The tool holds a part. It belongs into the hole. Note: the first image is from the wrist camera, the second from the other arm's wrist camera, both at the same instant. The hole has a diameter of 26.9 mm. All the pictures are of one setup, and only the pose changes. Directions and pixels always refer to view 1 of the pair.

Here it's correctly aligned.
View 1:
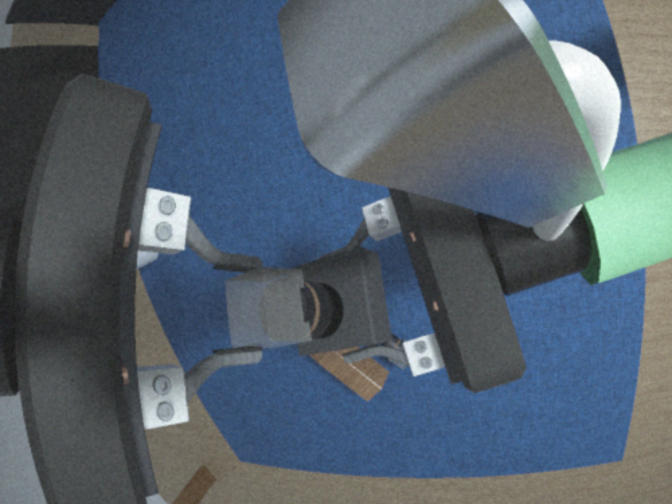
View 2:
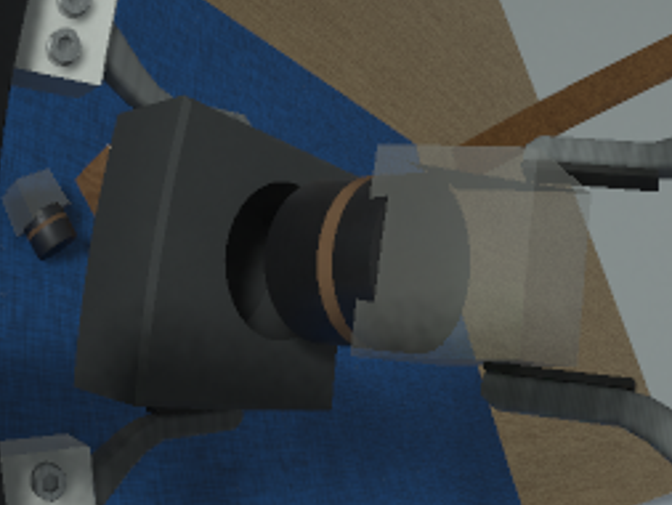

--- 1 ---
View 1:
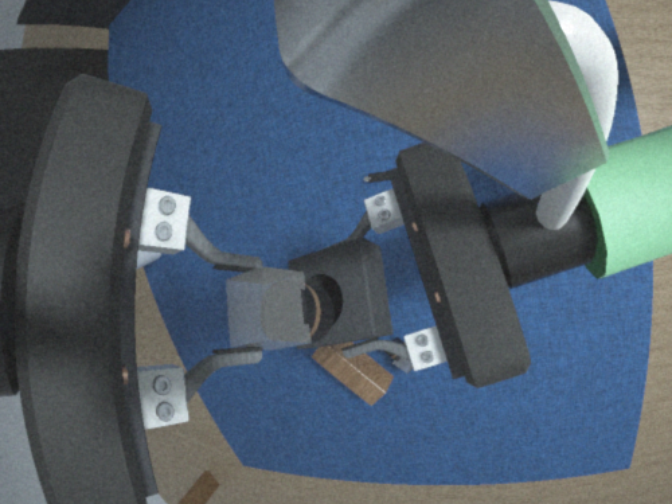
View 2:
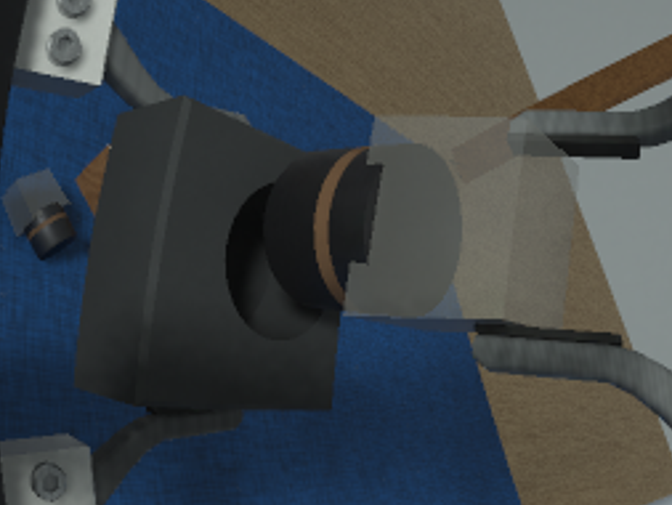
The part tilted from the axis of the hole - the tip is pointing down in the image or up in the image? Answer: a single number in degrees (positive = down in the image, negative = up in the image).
+1
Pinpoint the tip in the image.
[311, 314]
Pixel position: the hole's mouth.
[318, 302]

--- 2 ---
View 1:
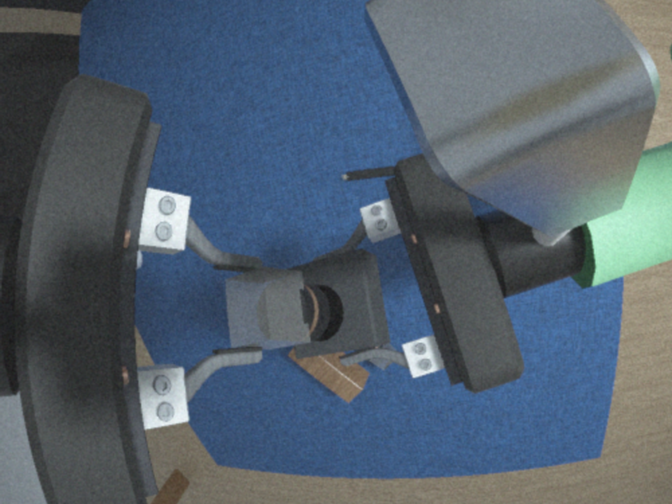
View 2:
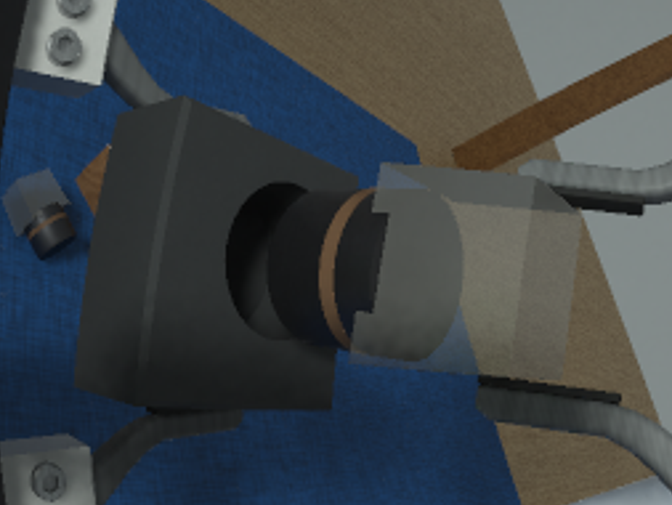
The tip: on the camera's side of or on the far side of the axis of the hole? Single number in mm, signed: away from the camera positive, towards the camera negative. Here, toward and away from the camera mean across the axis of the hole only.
+3
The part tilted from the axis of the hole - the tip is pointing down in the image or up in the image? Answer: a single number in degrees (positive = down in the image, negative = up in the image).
+2
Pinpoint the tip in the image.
[307, 313]
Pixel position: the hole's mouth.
[318, 312]

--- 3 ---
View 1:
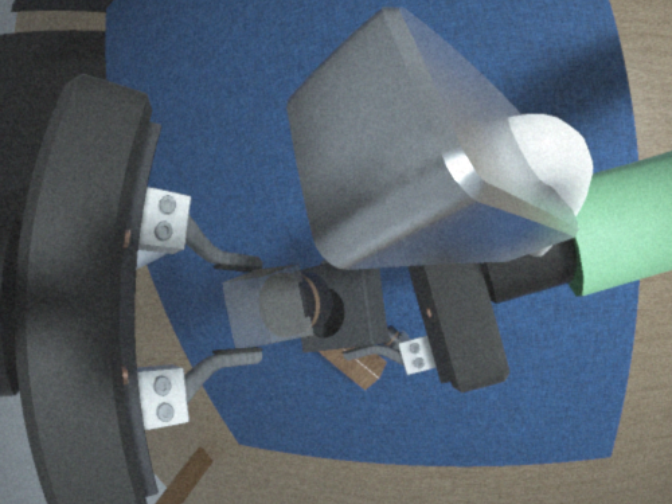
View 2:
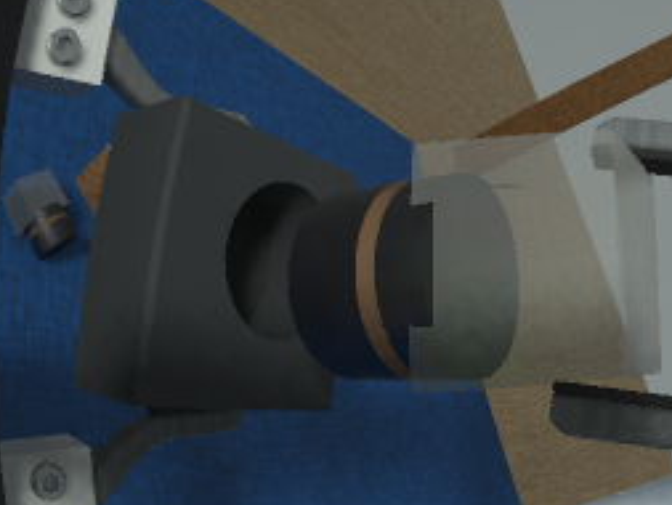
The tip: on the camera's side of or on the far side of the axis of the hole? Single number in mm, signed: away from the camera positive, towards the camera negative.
-7
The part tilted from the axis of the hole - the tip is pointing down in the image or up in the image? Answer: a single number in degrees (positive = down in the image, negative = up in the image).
-6
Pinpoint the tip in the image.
[309, 300]
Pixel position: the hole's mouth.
[322, 312]

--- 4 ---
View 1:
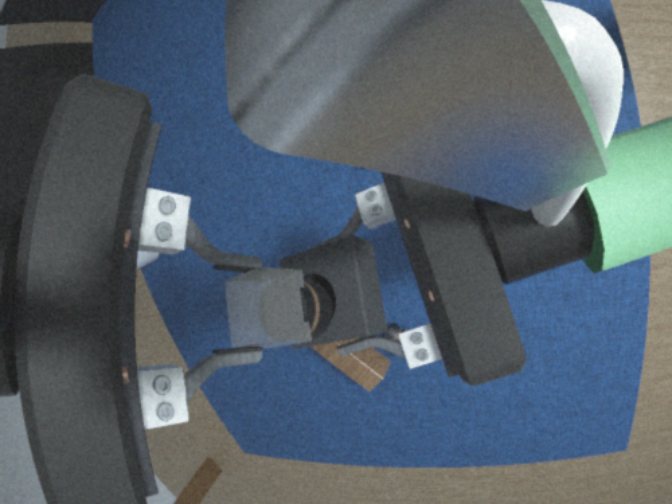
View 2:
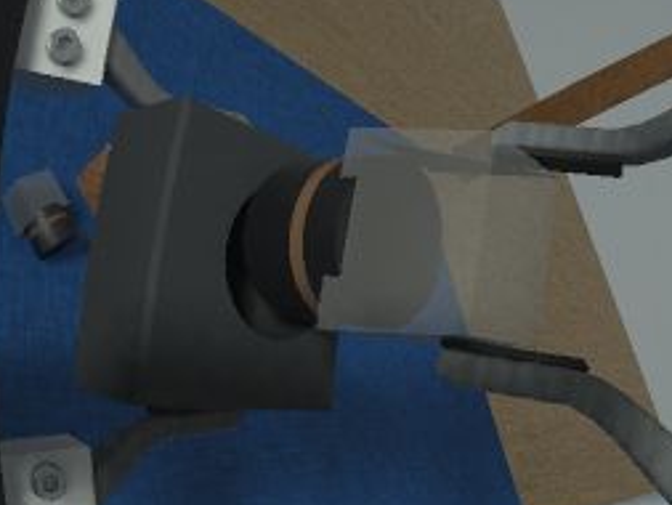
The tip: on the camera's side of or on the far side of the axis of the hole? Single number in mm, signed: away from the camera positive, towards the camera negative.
0
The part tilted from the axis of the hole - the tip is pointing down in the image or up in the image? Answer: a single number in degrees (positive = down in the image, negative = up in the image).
+2
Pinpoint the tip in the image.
[309, 310]
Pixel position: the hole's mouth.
[311, 302]
